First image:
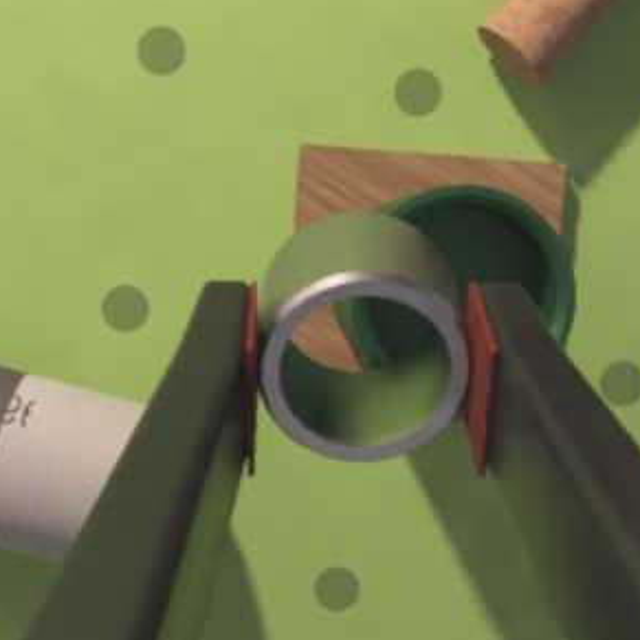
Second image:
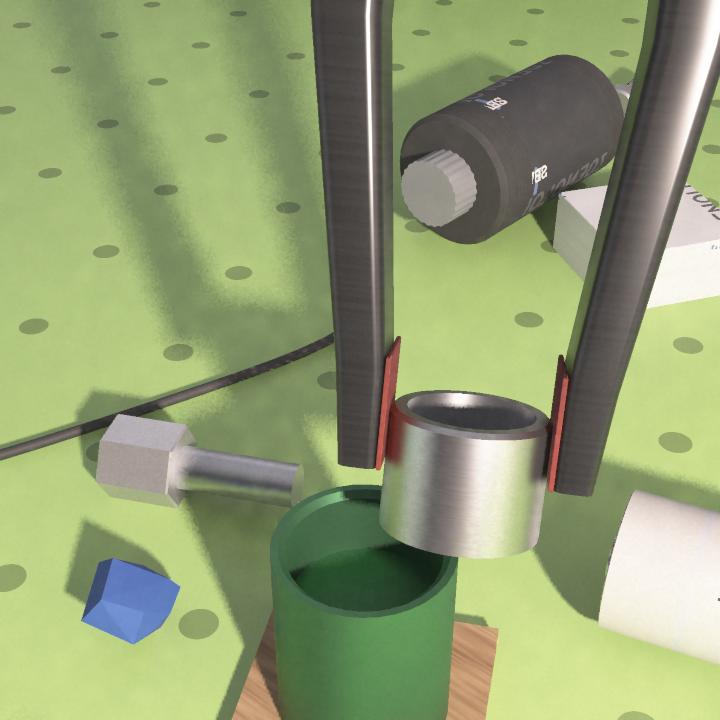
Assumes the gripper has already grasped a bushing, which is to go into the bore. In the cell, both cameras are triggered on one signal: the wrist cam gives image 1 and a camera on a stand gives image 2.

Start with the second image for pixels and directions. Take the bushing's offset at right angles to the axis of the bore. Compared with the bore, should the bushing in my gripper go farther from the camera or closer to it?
It should go farther from the camera.
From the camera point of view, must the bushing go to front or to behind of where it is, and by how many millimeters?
To behind, 1.2 mm
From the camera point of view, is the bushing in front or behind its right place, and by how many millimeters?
In front, 1.2 mm
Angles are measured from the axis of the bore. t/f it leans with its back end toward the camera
false
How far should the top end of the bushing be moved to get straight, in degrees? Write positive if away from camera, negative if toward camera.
-22°
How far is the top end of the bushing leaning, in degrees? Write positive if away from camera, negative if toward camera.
+22°
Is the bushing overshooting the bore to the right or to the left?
right
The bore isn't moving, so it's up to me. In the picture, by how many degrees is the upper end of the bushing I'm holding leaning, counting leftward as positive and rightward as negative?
-4°
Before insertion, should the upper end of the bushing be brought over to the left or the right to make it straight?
left
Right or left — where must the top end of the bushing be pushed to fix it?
It must be pushed to the left.
